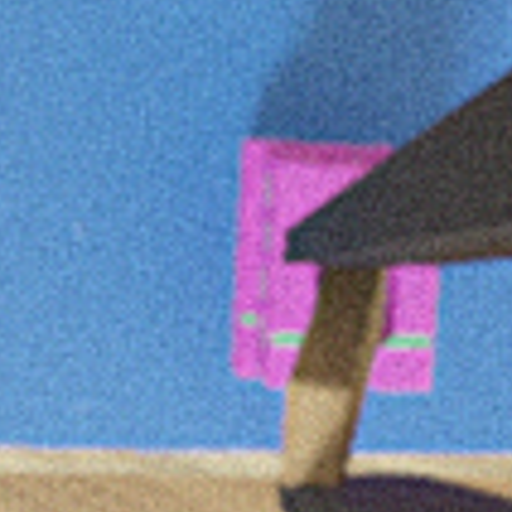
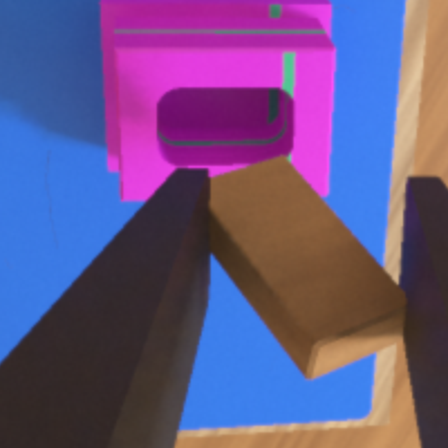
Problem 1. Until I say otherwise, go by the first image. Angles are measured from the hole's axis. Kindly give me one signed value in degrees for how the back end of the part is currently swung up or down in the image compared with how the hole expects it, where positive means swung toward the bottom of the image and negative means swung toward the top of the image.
+25°
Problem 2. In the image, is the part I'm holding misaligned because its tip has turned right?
Yes
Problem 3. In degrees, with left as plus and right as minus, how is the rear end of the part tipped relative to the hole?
+19°
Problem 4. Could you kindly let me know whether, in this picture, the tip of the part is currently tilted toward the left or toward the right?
The tip is tilted toward the right.
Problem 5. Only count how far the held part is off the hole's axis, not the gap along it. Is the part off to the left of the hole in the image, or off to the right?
It's off to the left.
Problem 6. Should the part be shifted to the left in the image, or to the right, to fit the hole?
It should be shifted to the right.
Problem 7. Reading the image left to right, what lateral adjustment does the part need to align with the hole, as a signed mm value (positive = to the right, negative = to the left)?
+2.7 mm
